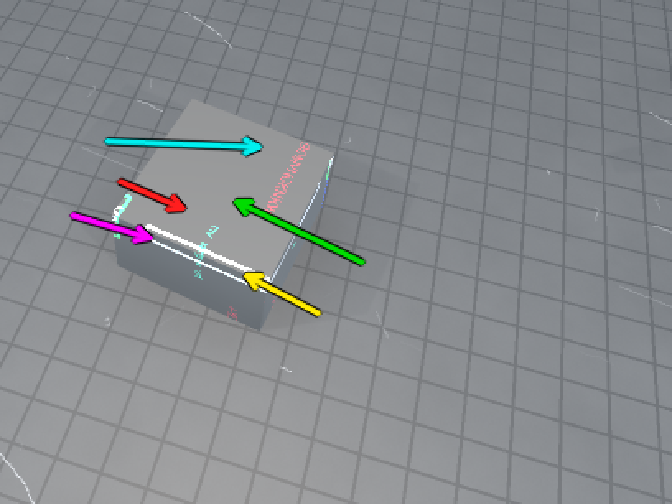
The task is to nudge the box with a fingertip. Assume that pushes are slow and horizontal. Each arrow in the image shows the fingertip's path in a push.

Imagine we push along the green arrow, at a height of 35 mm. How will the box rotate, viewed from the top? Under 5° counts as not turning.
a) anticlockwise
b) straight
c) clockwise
b
